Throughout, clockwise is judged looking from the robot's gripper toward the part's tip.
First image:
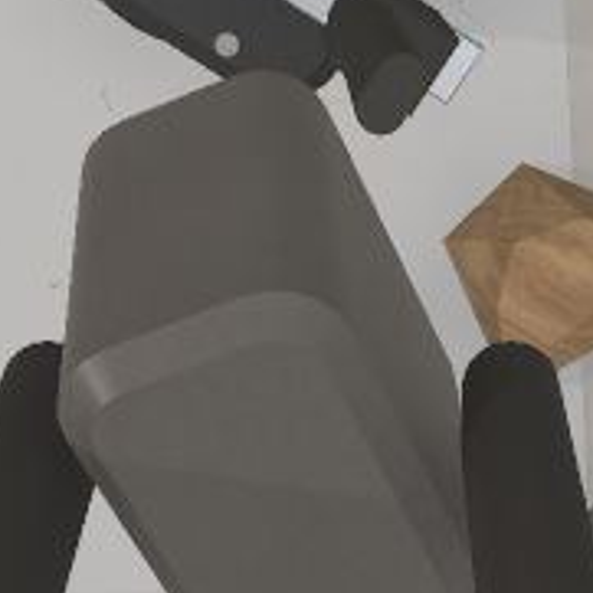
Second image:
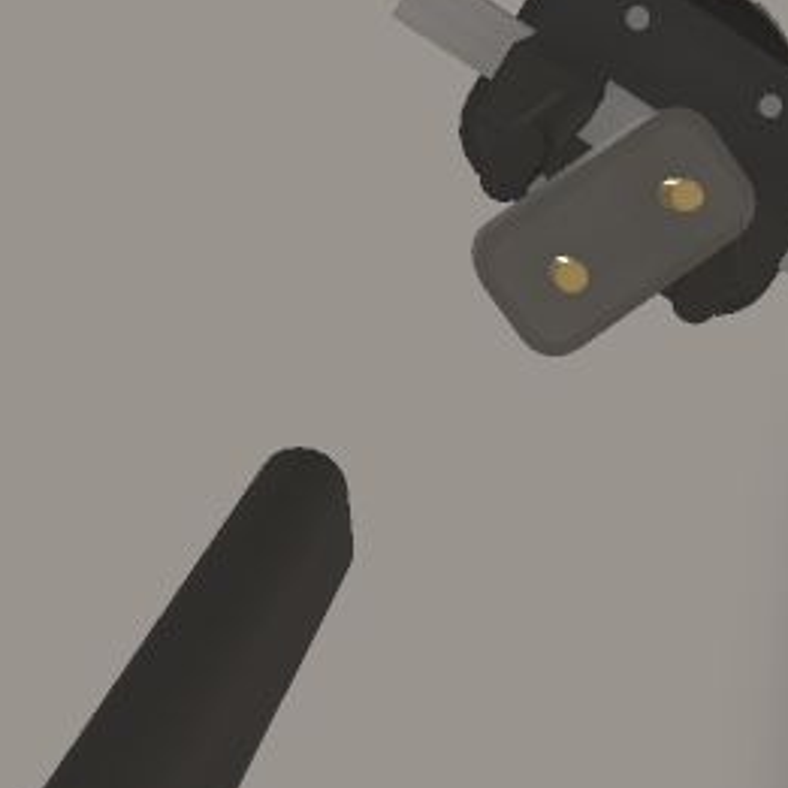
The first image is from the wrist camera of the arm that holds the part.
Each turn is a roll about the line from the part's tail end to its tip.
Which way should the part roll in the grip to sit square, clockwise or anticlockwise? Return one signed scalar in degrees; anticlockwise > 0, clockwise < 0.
-22

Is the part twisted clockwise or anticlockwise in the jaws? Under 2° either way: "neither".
Anticlockwise
